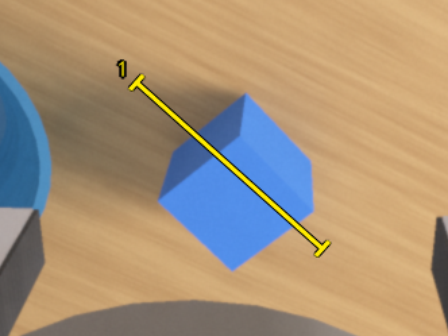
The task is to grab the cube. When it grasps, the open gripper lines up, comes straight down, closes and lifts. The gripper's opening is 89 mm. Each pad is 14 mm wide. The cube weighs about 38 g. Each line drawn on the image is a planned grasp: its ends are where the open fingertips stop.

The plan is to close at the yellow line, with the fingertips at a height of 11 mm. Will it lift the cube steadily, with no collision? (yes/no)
yes
